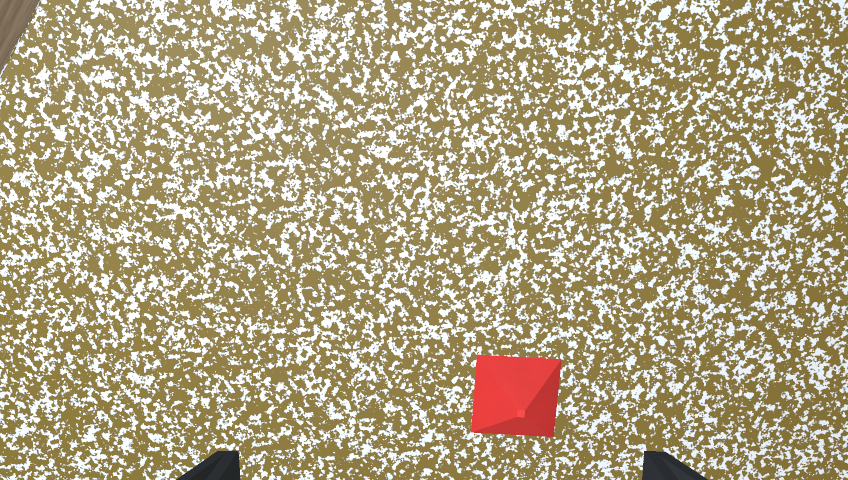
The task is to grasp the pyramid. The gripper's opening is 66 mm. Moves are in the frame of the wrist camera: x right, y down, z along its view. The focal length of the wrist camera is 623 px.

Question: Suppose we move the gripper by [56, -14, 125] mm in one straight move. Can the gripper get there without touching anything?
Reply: Yes

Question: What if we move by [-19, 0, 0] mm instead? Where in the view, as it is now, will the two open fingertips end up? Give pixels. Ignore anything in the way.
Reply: [125, 465] and [528, 465]

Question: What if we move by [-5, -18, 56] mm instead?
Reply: [285, 315] and [545, 315]

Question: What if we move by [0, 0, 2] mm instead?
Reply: [243, 460] and [638, 461]
